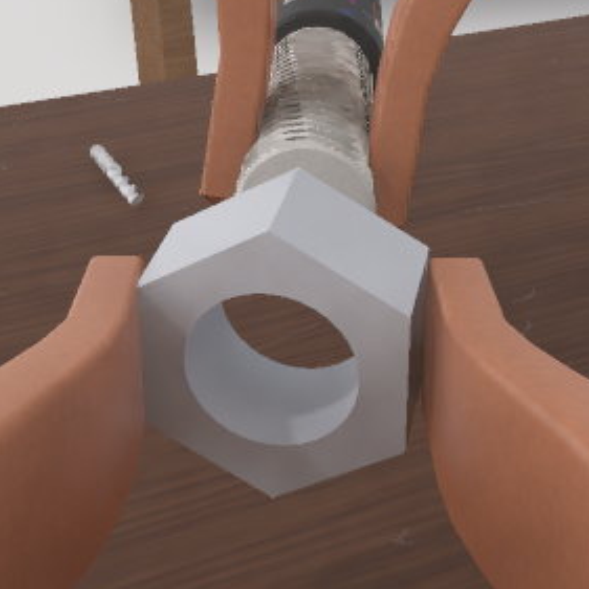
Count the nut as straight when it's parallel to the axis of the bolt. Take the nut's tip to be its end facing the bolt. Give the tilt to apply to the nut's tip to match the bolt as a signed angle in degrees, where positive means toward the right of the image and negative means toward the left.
-9°
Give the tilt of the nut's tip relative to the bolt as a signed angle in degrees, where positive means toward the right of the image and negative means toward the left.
+9°
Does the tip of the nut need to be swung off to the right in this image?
No.
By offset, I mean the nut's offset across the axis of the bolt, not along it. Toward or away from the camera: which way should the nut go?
Toward the camera
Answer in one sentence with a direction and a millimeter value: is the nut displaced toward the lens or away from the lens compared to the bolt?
It is displaced 4 mm away from the lens.
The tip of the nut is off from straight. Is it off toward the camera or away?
toward
